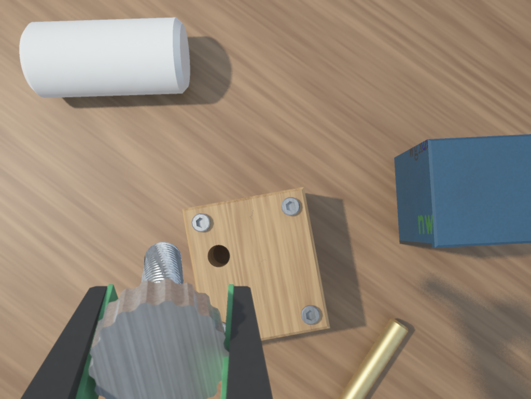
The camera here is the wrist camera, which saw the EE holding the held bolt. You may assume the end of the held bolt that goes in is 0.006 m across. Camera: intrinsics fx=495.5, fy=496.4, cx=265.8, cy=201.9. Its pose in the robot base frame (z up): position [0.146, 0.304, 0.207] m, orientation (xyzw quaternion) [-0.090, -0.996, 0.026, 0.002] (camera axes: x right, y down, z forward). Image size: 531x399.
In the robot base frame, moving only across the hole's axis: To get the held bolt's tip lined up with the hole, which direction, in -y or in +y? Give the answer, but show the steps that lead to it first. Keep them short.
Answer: Move right ≈ 1.5 mm, along [-0.98, 0.18, 0.00]
Move down in the image ≈ 4.0 mm, along [0.18, 0.98, 0.00]
y: 1.5 × 0.18 + 4.0 × 0.98 = 4.2 mm
So: +y

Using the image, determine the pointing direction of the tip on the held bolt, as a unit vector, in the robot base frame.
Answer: [0.13, -0.34, -0.93]

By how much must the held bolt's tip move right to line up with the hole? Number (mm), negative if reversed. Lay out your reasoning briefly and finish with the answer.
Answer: Tip at (162, 258), hole at (218, 256)
Gap along the axis ≈ 78.2 mm
Pushed straight in, it lands at (214, 243)
Its miss has a component of 4.8 px left
Scale that way ≈ 3.14 px/mm
Offset = 4.8 / 3.14 = 1.5 mm
So: 1.5

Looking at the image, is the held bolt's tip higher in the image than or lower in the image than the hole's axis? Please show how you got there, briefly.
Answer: Tip at (162, 258), hole at (218, 256)
Gap along the axis ≈ 78.2 mm
Pushed straight in, it lands at (214, 243)
Its miss has a component of 12.5 px up in the image
Scale that way ≈ 3.16 px/mm
Offset = 12.5 / 3.16 = 4.0 mm
So: higher

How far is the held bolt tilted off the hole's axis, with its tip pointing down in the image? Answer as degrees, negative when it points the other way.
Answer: -18

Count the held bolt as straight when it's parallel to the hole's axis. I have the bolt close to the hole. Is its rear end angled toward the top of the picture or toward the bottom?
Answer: Bottom

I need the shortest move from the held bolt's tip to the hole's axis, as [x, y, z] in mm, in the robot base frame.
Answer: [-0.8, 4.2, 0.0]

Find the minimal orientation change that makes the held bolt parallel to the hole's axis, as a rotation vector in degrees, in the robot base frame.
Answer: [20, 8, 0]

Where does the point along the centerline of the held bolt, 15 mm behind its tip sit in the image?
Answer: (162, 300)

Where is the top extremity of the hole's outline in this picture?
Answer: (218, 244)

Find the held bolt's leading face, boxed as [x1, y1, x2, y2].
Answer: [144, 241, 181, 275]

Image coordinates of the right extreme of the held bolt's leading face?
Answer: (181, 257)

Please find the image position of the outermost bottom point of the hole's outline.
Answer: (218, 267)

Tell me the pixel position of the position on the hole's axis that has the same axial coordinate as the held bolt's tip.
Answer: (172, 283)

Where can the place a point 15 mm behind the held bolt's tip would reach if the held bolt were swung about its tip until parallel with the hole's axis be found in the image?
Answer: (139, 265)
